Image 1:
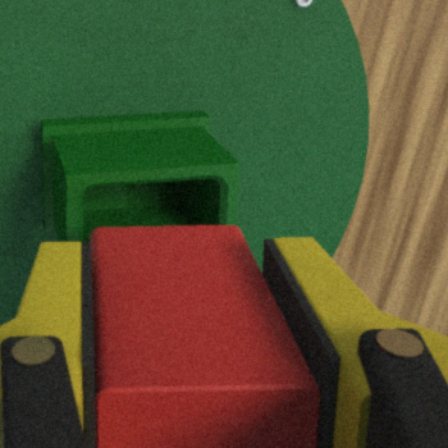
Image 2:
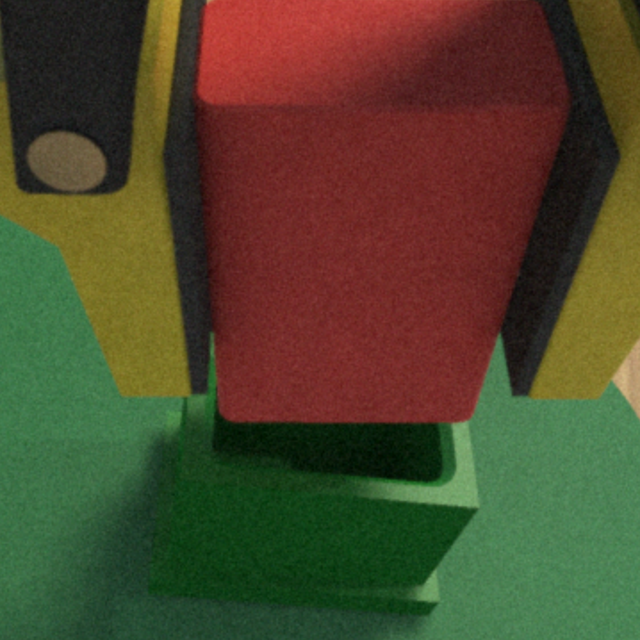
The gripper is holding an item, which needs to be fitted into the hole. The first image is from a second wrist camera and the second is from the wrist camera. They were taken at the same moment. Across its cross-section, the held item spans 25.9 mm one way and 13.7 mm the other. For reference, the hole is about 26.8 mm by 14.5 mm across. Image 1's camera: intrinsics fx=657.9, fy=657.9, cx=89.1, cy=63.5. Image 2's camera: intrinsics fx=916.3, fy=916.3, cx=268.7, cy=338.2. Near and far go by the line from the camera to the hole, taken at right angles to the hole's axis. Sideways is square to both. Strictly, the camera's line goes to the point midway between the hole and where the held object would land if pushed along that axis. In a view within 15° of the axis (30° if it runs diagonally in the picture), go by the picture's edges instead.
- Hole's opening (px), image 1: x=153, y=221
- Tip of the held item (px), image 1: x=165, y=261
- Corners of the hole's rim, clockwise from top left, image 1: x=83, y=190, x=223, y=180, x=219, y=249, x=84, y=262
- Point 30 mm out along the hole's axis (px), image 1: x=207, y=315
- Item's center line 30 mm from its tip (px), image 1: x=194, y=383
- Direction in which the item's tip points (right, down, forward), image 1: [-0.01, -0.23, 0.97]
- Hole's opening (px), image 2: x=330, y=413
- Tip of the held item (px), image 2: x=344, y=369
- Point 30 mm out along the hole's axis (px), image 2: x=398, y=234
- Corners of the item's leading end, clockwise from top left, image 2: x=223, y=318, x=460, y=319, x=476, y=425, x=217, y=423
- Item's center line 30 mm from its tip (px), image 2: x=367, y=146
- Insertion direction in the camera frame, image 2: [-0.15, 0.60, 0.78]
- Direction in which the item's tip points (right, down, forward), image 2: [0.00, 0.61, 0.79]
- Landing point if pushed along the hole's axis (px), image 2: x=322, y=426
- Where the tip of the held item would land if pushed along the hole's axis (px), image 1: x=148, y=230
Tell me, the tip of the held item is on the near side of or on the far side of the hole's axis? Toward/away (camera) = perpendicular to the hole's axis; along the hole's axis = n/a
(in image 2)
Near side
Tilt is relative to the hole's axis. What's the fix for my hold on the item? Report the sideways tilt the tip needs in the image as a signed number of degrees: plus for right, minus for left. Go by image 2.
-8°
